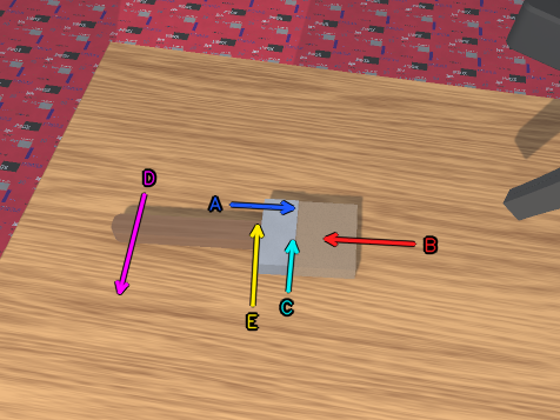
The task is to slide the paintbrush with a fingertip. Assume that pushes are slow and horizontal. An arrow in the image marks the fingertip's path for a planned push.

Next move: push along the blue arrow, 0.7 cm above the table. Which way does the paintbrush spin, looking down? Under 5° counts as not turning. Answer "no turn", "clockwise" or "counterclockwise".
clockwise
